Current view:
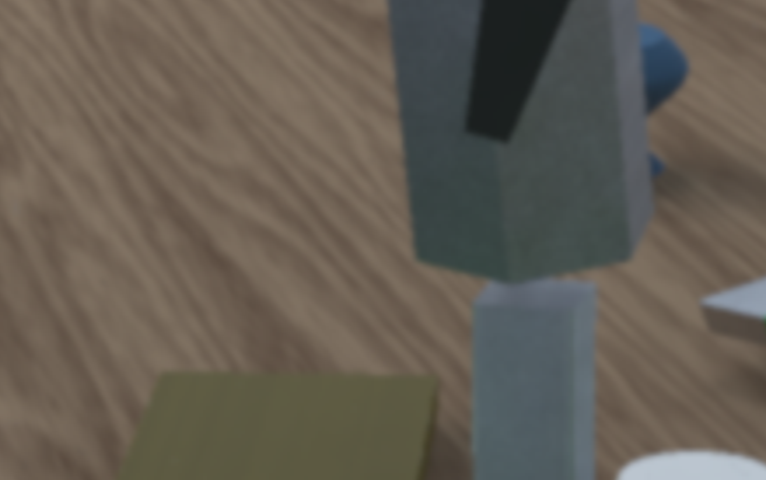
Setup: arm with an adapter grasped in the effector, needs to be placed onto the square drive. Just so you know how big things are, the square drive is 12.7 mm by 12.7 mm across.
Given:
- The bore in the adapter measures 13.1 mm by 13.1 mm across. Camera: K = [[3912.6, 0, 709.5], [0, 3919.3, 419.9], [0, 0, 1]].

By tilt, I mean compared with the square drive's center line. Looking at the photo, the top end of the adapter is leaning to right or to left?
left
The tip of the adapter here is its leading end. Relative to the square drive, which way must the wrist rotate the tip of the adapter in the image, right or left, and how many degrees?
Left, 5 degrees
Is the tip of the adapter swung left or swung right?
It's swung right.
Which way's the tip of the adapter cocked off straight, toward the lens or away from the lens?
Away
